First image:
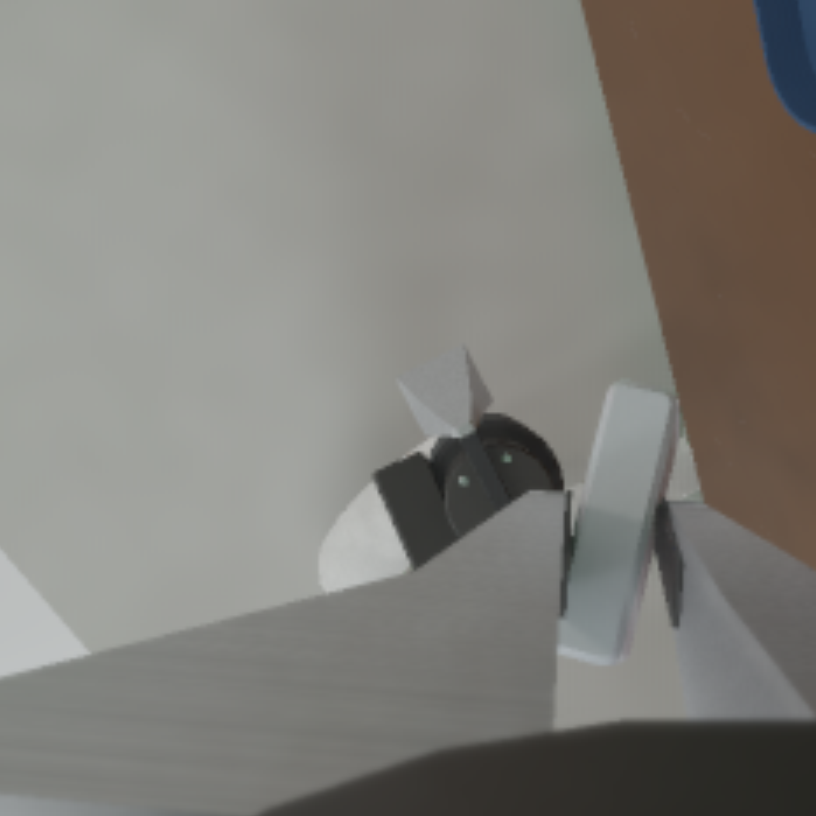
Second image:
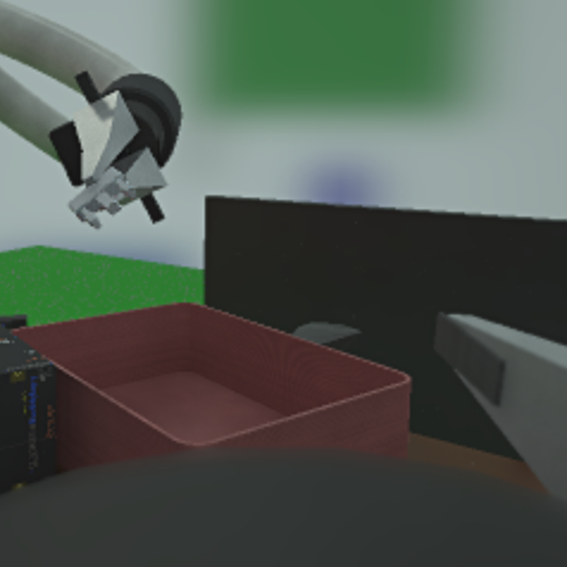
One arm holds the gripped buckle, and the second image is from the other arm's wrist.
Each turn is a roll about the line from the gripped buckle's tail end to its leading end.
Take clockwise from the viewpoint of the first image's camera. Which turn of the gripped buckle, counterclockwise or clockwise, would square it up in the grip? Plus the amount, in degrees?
11 degrees counterclockwise

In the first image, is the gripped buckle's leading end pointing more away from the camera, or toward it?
Away

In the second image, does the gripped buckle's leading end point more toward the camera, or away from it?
Toward

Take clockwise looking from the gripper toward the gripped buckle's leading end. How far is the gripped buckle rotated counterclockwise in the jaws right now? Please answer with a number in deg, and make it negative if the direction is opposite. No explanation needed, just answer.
-11
